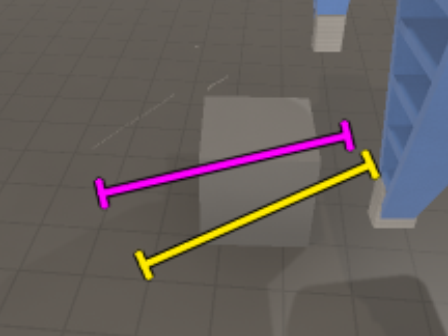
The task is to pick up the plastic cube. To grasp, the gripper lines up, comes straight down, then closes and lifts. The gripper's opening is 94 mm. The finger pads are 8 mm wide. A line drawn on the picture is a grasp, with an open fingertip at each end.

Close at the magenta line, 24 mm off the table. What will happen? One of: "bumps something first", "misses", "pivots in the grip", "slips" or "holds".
holds
